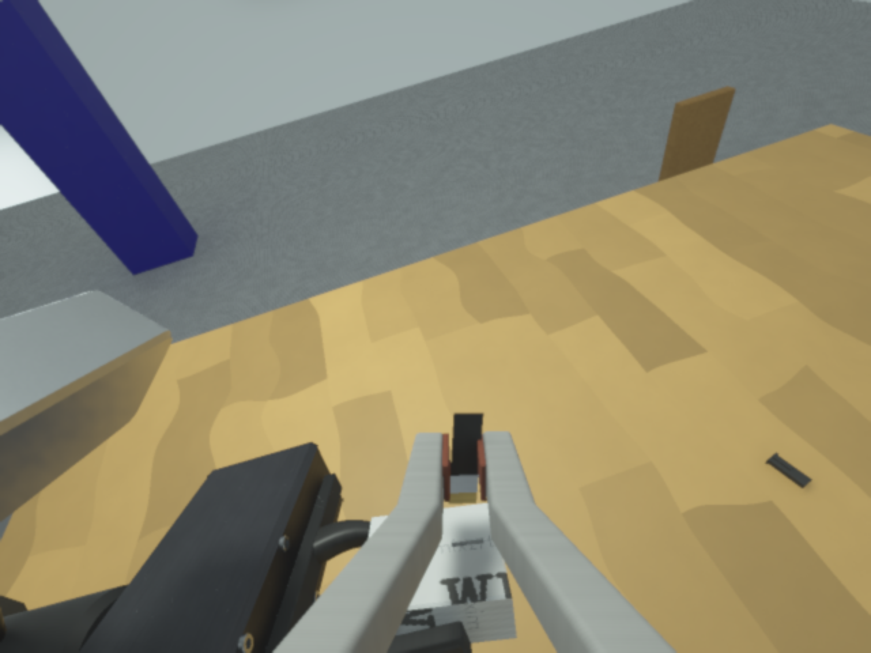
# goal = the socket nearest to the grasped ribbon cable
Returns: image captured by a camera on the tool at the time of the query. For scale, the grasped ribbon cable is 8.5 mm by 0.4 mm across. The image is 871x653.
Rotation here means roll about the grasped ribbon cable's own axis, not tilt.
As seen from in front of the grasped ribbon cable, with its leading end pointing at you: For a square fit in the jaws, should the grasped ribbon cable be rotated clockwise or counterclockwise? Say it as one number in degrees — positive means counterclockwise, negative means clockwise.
8.2
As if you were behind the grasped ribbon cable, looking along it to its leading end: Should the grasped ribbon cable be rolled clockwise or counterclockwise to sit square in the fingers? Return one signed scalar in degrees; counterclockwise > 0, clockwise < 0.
-8.2
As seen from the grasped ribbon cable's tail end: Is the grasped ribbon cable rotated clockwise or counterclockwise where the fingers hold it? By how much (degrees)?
8.2° counterclockwise
